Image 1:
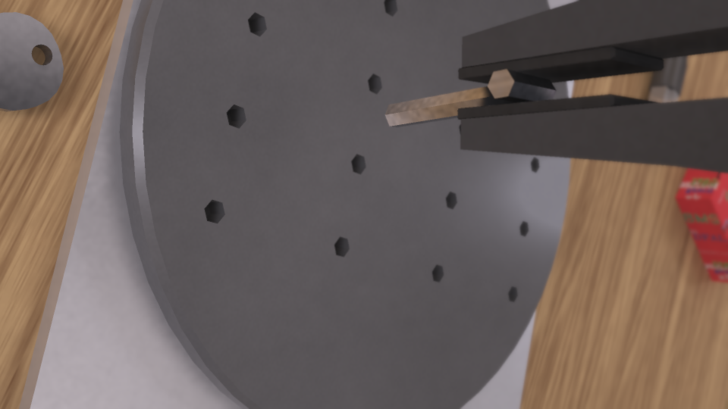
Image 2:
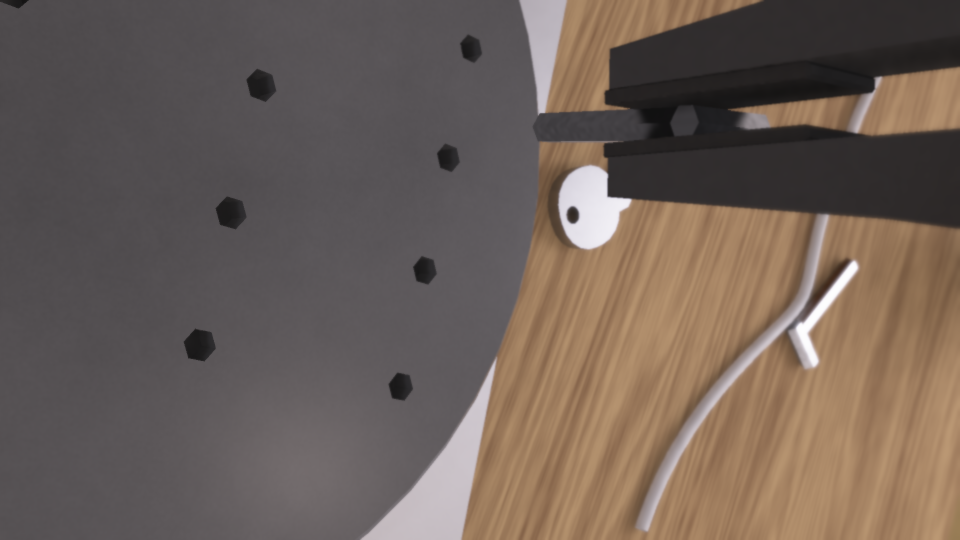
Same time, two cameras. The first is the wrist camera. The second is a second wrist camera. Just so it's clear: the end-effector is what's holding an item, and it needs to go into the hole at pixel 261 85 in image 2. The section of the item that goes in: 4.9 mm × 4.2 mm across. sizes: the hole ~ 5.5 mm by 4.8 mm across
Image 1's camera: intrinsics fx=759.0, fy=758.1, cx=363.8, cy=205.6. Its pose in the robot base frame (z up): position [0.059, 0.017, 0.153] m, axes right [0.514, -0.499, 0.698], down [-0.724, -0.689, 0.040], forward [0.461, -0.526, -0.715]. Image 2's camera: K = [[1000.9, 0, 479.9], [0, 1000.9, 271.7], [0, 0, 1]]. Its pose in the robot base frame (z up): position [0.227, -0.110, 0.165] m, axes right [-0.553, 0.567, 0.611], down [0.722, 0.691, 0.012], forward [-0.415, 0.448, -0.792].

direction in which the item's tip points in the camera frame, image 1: [-0.74, 0.05, 0.67]
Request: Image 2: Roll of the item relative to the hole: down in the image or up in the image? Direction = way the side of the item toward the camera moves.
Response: down
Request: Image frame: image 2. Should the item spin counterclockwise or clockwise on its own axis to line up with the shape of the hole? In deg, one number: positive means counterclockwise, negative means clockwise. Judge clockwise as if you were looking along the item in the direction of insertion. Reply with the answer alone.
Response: -14
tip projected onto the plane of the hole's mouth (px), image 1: (271, 123)
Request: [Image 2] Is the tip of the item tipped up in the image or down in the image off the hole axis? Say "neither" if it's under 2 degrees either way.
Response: up
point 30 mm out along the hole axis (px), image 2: (354, 56)
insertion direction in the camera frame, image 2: [-0.61, -0.01, 0.79]
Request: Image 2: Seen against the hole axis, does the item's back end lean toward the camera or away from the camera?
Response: toward
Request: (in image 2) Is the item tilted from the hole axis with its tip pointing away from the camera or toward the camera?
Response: away
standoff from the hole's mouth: 38.4 mm
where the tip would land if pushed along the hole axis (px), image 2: (404, 149)
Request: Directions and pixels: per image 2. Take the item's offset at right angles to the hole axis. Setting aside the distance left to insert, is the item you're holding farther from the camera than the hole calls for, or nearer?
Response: Farther
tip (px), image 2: (544, 127)
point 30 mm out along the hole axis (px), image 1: (449, 164)
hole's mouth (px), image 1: (358, 164)
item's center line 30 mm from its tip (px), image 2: (688, 124)
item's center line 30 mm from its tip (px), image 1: (527, 92)
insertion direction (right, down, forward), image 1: [-0.70, -0.04, 0.71]
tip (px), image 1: (392, 116)
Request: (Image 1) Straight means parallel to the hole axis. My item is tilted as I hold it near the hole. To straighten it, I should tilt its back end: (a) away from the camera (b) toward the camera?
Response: b
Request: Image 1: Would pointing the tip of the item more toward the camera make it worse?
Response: Yes
